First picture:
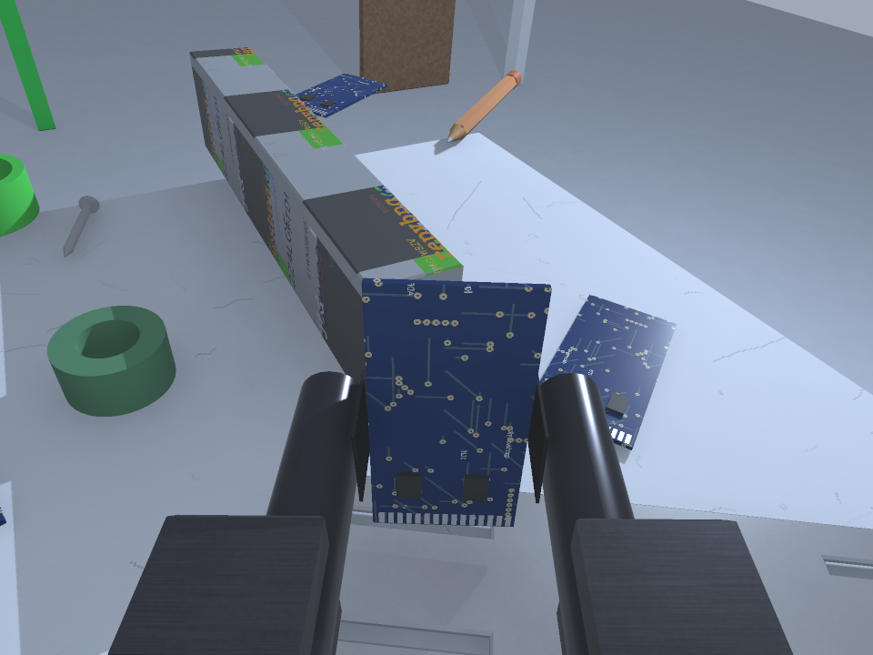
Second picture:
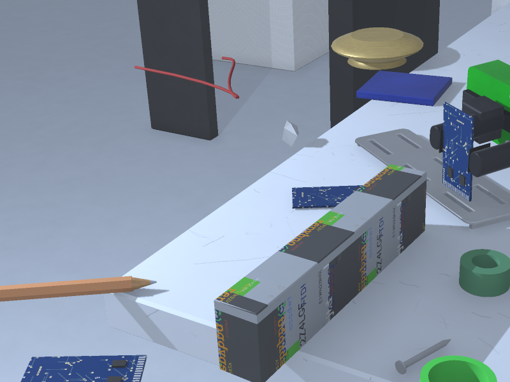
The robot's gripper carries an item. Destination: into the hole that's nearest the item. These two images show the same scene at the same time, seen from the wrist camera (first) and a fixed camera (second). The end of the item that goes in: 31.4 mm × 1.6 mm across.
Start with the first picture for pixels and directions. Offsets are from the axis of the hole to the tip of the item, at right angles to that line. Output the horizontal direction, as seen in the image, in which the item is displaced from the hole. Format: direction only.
right
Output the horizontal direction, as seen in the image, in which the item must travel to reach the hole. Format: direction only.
left
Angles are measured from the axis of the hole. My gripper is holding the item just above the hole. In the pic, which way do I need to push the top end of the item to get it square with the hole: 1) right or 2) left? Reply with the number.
1
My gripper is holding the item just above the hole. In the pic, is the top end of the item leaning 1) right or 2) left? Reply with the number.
2
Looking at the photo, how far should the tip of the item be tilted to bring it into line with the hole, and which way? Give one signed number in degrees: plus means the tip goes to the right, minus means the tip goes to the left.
-2.7°
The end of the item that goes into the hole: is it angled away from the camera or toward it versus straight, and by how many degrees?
Toward the camera, 3.4°
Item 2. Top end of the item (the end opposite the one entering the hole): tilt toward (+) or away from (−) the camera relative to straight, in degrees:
-3.4°
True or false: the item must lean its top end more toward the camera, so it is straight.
True
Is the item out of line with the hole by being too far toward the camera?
Yes
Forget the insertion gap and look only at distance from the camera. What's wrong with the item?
Too close to the camera.
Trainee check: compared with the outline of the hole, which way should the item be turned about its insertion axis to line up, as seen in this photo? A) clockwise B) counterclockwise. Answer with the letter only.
A
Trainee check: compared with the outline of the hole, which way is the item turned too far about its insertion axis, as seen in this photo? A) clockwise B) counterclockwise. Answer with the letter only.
B
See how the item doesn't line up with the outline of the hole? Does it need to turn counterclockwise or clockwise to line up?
clockwise
